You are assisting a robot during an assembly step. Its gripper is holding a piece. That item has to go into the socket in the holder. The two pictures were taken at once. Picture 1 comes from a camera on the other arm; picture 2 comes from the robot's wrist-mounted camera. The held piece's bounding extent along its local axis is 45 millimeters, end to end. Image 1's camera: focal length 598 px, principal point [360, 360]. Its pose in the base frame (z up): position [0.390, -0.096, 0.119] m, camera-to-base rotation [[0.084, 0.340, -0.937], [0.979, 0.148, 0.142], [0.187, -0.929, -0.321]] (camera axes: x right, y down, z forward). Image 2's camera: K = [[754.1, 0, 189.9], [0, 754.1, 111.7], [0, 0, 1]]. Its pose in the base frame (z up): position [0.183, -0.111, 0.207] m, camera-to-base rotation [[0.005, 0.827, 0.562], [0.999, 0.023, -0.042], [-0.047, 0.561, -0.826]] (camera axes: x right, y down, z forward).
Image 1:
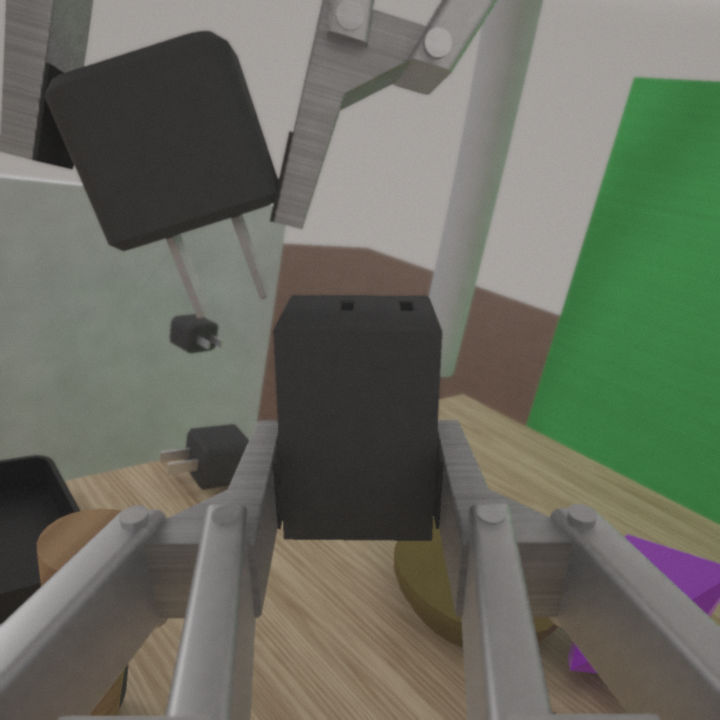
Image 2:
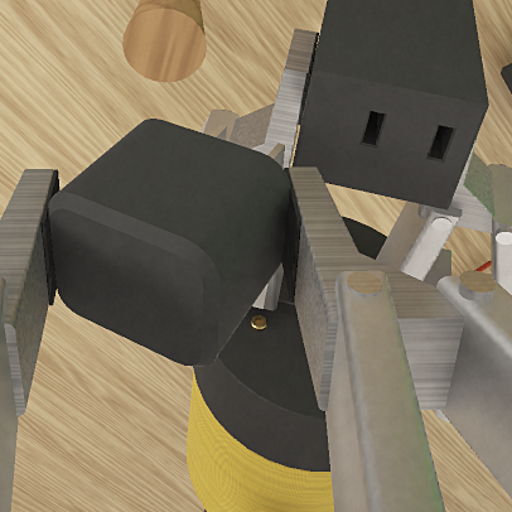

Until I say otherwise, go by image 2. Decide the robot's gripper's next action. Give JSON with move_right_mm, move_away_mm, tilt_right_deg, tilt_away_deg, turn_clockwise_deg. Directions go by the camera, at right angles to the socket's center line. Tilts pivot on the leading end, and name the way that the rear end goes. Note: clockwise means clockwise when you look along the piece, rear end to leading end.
{"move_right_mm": 28.9, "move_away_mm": -6.4, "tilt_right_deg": 17, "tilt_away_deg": 2, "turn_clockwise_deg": 6}
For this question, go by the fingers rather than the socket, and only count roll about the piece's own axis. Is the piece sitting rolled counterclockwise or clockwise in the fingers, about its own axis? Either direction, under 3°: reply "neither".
neither
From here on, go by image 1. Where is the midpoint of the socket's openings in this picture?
[376, 305]
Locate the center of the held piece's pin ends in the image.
[234, 305]
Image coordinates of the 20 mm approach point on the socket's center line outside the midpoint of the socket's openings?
[377, 209]
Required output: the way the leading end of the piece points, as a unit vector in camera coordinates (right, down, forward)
[0.29, 0.91, 0.31]
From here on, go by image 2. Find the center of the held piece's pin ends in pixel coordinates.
[251, 146]
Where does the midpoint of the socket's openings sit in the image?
[406, 136]
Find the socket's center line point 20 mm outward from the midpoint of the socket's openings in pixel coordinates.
[406, 204]
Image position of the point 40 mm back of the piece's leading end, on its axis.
[141, 268]
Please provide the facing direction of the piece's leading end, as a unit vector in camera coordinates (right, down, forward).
[0.50, -0.45, 0.74]
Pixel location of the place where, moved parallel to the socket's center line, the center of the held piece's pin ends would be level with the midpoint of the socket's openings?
[253, 140]
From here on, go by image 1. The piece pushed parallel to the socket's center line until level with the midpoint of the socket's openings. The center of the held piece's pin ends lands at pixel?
[235, 316]
